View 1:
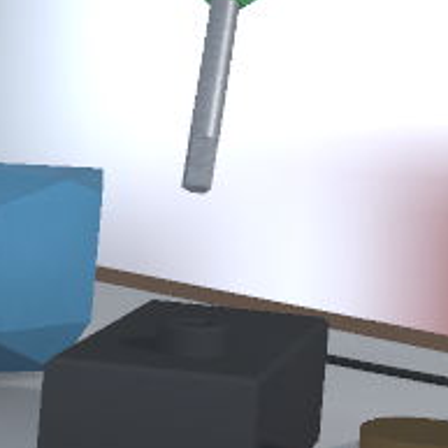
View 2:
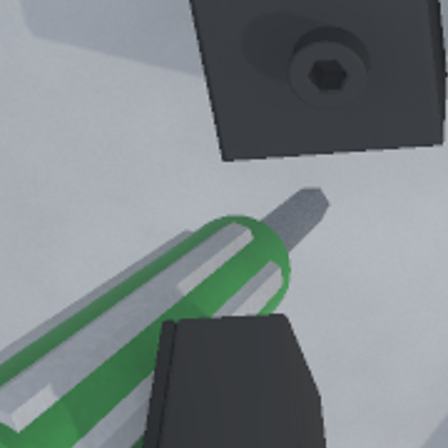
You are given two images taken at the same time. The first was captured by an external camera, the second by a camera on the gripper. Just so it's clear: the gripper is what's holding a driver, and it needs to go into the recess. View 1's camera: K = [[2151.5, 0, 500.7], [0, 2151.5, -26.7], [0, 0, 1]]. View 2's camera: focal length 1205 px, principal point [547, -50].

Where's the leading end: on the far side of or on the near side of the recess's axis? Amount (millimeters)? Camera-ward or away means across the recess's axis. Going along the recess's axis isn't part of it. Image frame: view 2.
far side, 6.7 mm
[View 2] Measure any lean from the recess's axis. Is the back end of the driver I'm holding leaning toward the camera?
Yes.
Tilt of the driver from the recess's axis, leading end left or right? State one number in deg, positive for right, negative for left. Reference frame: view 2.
10
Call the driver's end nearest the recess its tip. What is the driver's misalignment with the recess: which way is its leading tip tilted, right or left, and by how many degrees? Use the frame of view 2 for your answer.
Right, 10 degrees
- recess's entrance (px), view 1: [192, 321]
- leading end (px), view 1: [195, 189]
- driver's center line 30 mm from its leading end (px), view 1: [218, 48]
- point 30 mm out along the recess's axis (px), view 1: [206, 169]
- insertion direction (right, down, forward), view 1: [-0.09, 1.00, 0.00]
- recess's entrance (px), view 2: [326, 77]
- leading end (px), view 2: [311, 204]
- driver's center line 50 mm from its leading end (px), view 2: [218, 286]
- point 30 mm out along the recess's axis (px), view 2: [303, 178]
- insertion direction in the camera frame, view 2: [-0.05, -0.42, 0.91]
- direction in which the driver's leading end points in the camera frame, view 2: [0.02, 0.02, 1.00]
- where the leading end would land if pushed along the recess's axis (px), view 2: [331, 111]
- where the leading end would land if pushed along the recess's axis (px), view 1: [183, 327]
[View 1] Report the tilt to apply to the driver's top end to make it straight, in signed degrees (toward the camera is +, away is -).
+26°
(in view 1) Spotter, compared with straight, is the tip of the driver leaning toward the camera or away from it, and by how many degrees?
Toward the camera, 26°
